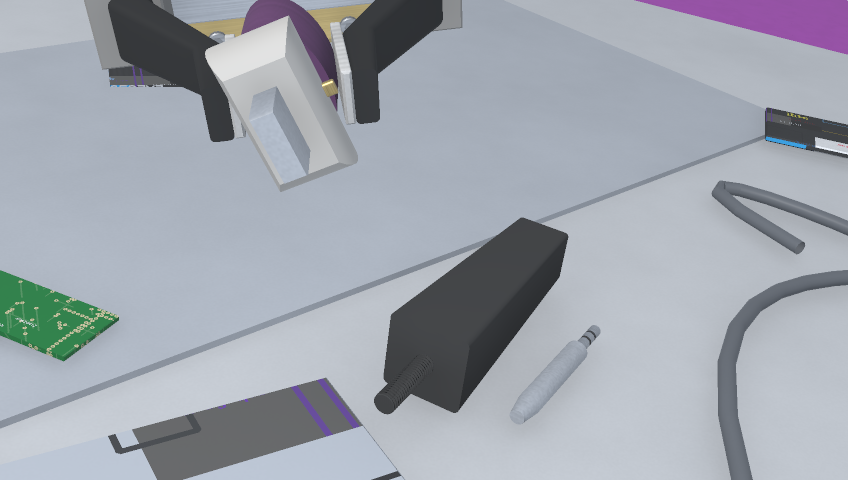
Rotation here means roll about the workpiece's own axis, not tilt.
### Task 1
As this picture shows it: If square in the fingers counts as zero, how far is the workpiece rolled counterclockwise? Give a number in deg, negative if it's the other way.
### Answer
+18
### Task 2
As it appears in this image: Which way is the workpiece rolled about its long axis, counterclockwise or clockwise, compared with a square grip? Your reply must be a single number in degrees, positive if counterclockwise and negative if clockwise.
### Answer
+18
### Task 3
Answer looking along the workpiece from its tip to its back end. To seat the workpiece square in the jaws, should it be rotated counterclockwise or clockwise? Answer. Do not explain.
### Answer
clockwise
